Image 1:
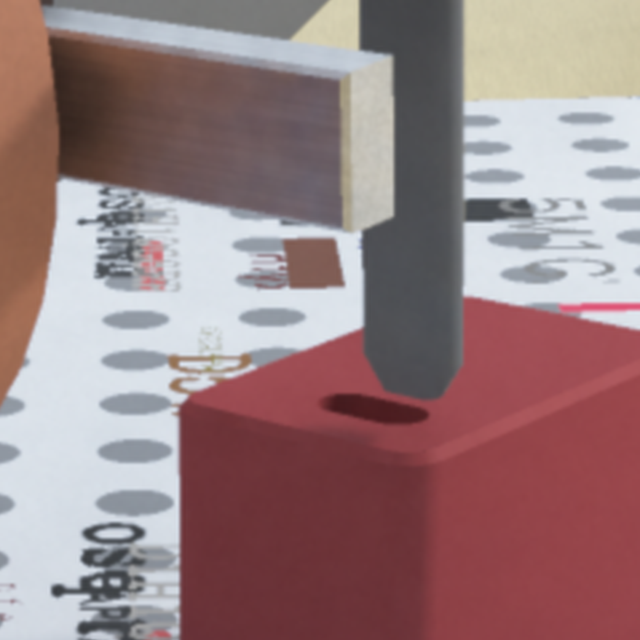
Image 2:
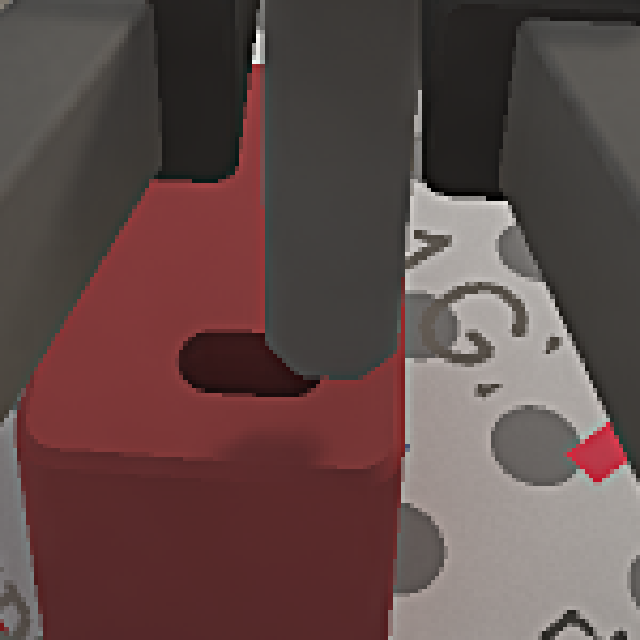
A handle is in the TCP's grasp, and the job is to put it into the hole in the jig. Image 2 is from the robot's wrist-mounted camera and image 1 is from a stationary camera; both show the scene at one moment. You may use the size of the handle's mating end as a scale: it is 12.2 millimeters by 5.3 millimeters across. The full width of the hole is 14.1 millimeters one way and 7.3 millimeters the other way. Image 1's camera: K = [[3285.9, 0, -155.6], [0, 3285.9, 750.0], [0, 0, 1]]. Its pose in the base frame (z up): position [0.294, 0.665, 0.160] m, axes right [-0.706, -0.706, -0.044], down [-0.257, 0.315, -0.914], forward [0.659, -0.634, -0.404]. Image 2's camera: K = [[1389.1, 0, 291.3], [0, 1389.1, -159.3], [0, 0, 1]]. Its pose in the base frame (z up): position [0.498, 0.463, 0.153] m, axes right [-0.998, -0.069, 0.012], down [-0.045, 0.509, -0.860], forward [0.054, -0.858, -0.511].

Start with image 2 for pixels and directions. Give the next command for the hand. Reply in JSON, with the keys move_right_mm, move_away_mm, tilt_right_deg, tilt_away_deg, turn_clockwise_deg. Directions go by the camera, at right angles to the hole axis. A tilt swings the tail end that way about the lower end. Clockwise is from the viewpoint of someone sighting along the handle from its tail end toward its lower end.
{"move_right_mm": -7.4, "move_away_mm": 3.3, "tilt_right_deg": 0, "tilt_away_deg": 3, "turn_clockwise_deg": 0}
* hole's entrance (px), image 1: x=372, y=408
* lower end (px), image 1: x=413, y=391
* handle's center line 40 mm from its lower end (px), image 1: x=411, y=32
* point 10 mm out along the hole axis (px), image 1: x=374, y=323
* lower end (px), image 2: x=330, y=363
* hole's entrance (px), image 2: x=251, y=362
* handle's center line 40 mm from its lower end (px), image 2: x=342, y=32
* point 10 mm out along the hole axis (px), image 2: x=250, y=289
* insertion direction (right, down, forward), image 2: [-0.01, 0.86, 0.51]
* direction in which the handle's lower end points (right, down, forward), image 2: [-0.01, 0.83, 0.55]
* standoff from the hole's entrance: 4.2 mm
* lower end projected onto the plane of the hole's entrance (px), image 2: x=329, y=393
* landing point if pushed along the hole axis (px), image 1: x=412, y=428

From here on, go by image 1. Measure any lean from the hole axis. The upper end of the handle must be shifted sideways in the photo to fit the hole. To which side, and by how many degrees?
Right, 2°
